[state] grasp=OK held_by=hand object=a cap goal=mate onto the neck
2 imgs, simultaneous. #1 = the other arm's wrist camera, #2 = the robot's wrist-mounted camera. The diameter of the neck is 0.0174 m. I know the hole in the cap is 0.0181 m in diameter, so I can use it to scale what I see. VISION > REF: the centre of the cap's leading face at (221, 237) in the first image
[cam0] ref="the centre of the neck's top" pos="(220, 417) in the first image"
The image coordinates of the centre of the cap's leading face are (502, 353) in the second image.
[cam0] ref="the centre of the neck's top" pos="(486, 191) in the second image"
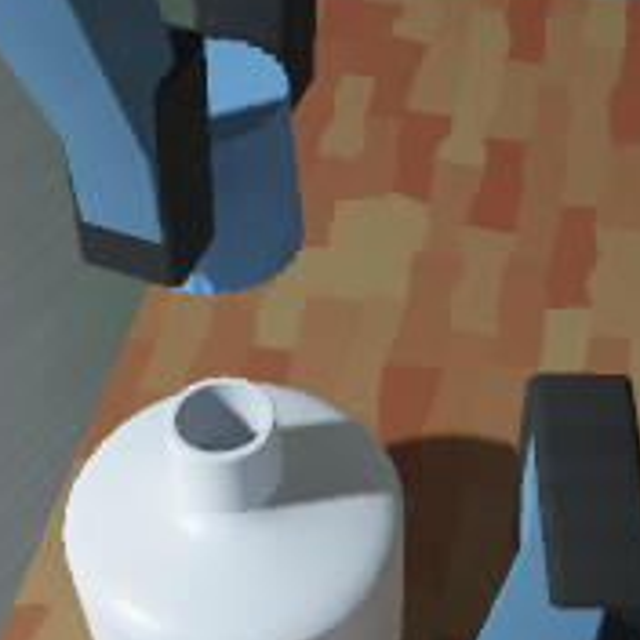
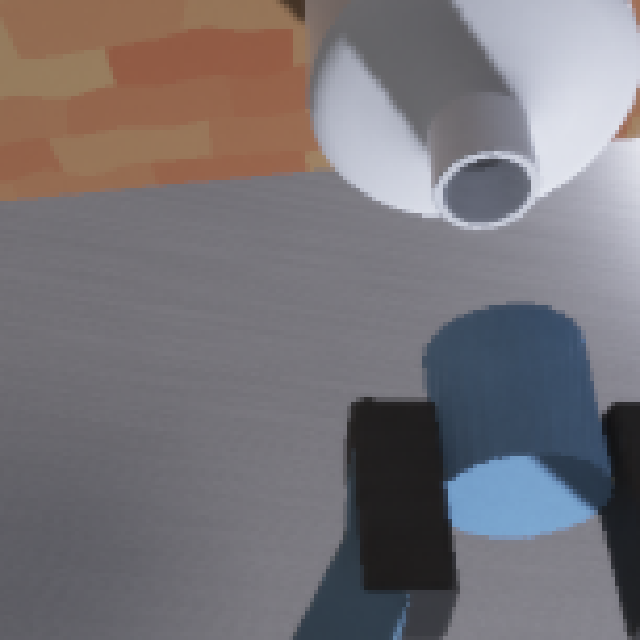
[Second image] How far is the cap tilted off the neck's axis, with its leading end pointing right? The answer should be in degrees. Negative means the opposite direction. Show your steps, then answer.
Leading end at (502, 353)
20 mm back along its center line: (520, 476)
If it were straight, that would be at (520, 473)
The difference has a component of 1.1 px left
At about 7.85 px/mm, that's 1.1 / 7.85 = 0.1 mm
Its tail end leans asin(0.1 / 20) = 0° that way
Final answer: 0
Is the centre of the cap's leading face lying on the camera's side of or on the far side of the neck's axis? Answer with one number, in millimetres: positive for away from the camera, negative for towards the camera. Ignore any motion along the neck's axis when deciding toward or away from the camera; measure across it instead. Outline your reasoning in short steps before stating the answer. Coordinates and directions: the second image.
The second image: leading end at (502, 353), neck at (486, 191)
The first image: leading end at (221, 237), neck at (220, 417)
Let g be the gap along the axis, d the offset away from the second image's camera, and s the offset to the right in the second image
s ≈ -1.3 mm
In the second image it looks 22.3 mm out along the axis: 0.69 g + 0.72 d = 22.3
In the first image it looks 3.7 mm across the axis (right is positive): -0.97 d - 0.23 s = 3.7
Solving: g = 36.0 mm, d = -3.5 mm
Final answer: -3.5
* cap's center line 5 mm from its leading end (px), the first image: (216, 208)
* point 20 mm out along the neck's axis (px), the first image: (206, 326)
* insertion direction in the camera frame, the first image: [0.00, 0.64, 0.77]
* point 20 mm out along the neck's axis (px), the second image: (501, 284)
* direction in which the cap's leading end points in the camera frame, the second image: [0.00, -0.85, 0.53]
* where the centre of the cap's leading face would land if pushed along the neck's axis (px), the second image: (476, 177)
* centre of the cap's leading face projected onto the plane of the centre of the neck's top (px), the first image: (244, 411)
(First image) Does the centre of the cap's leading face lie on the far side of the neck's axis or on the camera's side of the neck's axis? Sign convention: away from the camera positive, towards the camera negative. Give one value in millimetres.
0.5
